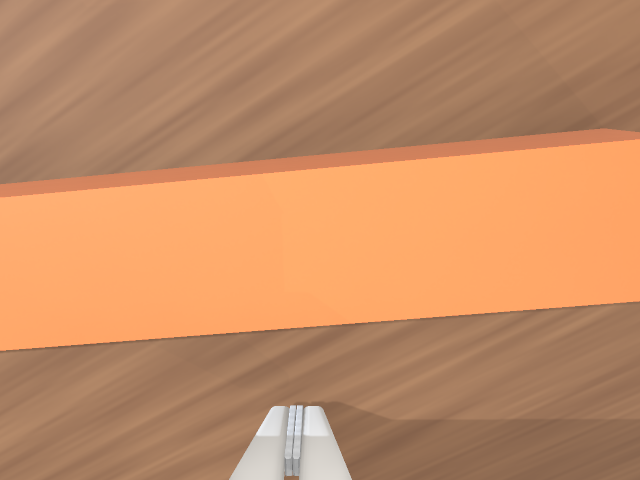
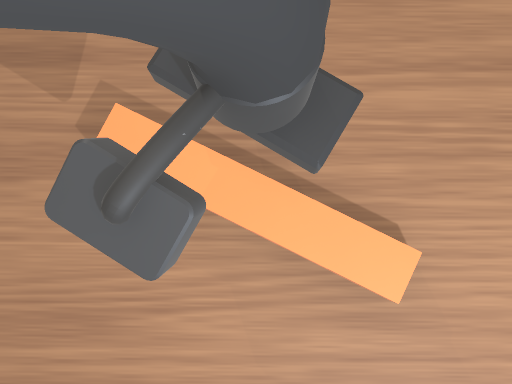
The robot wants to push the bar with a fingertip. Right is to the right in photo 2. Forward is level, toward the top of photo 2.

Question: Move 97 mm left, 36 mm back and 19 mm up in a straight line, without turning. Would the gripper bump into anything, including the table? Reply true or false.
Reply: true
